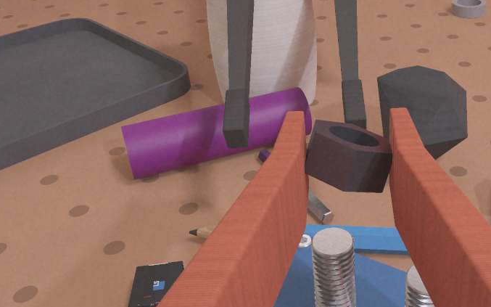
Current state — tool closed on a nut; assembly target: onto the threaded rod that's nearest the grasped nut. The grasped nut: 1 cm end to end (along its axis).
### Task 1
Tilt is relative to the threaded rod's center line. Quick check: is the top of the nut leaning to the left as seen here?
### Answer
No.
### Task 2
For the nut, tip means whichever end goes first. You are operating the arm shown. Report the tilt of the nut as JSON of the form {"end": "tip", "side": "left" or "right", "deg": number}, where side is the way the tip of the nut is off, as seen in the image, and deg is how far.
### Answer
{"end": "tip", "side": "left", "deg": 19}
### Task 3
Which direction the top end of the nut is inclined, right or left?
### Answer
It is inclined to the right.
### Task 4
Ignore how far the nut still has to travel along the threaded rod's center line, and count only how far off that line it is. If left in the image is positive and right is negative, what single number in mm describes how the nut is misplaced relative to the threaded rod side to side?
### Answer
-3.3 mm
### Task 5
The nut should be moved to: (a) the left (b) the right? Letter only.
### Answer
a
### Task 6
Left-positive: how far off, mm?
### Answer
-3.3 mm
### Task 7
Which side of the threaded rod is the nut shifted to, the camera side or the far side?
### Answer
The camera side, 5.0 mm.
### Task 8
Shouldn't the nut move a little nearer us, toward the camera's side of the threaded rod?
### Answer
No
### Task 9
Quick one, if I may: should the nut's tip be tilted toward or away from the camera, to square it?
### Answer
Away
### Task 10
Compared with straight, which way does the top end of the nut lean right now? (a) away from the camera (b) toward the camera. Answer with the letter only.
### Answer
a
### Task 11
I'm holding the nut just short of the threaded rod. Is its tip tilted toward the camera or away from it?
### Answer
Toward the camera.
